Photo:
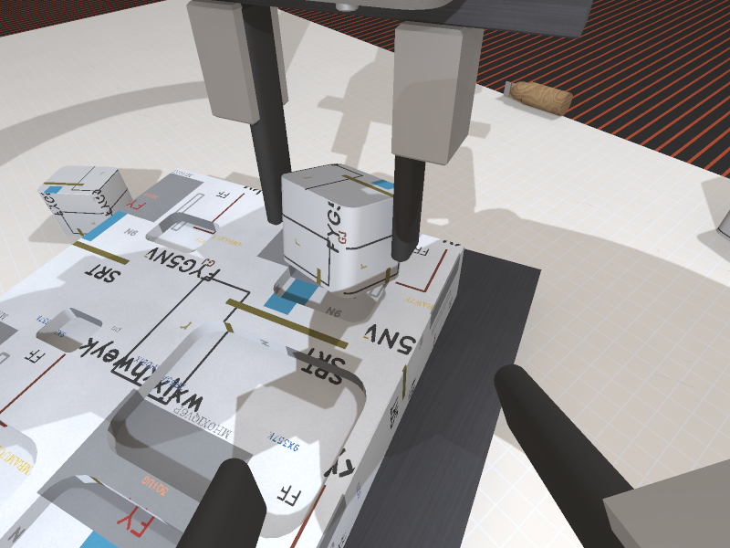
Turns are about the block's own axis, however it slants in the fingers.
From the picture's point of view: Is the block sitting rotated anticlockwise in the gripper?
no
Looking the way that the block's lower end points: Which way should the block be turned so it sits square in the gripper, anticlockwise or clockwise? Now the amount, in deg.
21° anticlockwise
